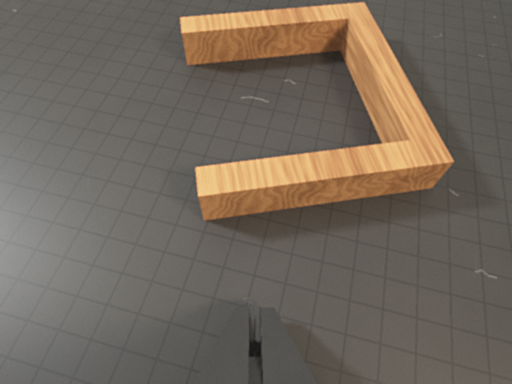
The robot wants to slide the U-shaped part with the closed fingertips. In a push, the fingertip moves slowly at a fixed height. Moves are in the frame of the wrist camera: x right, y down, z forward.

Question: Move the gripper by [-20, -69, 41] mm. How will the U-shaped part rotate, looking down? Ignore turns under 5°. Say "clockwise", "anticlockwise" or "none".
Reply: clockwise

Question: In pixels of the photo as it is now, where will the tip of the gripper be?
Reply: [216, 153]

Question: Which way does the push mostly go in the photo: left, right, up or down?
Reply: up

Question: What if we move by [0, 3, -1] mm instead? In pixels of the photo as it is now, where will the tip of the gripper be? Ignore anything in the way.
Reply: [254, 321]

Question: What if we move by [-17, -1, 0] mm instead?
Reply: [211, 311]
